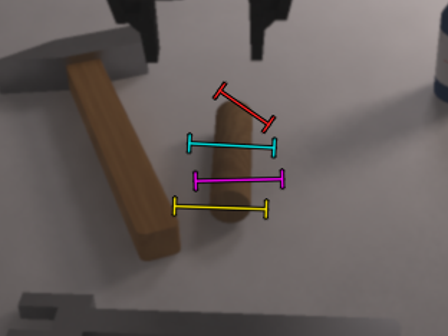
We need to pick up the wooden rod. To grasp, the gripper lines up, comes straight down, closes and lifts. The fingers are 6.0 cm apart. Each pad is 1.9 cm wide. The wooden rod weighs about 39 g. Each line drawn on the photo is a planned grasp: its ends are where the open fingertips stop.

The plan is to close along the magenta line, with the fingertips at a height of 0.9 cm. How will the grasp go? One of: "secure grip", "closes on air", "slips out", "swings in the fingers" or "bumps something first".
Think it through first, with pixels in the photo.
Open fingertips: (195, 181) and (282, 178)
Way in: clear.
The fingers overlap it by 1.9 cm from their tips.
Width at the pads: 2.7 cm
Once gripped, the pads press on it head-on.
Weight: about 39 g
Center of mass: (232, 158), 1.8 cm horizontally from the middle of where it's gripped
The pads can hold that.
Answer: secure grip
